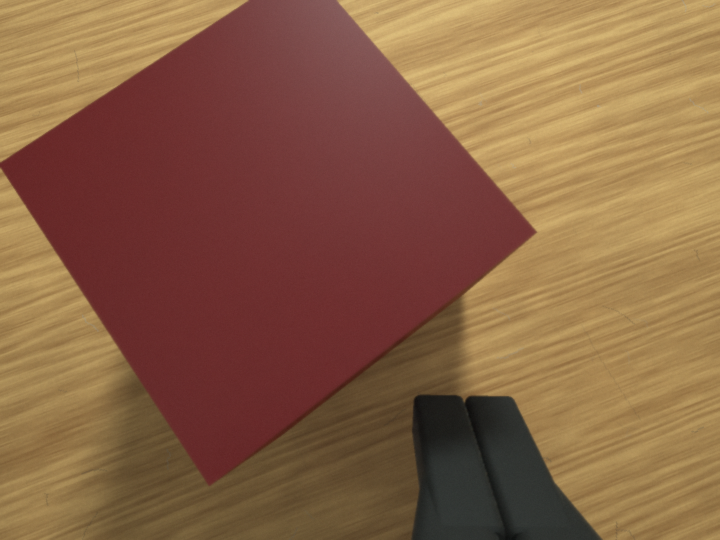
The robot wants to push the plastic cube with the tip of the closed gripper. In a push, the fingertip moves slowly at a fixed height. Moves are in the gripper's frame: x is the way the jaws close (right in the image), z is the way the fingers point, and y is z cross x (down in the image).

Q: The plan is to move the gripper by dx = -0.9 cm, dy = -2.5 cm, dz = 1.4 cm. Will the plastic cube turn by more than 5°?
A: Yes

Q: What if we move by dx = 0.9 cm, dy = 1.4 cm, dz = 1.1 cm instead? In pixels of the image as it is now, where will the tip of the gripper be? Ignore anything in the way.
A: (491, 443)

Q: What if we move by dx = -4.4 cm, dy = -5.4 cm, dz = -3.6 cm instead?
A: (118, 149)

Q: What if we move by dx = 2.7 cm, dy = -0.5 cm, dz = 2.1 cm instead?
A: (565, 347)
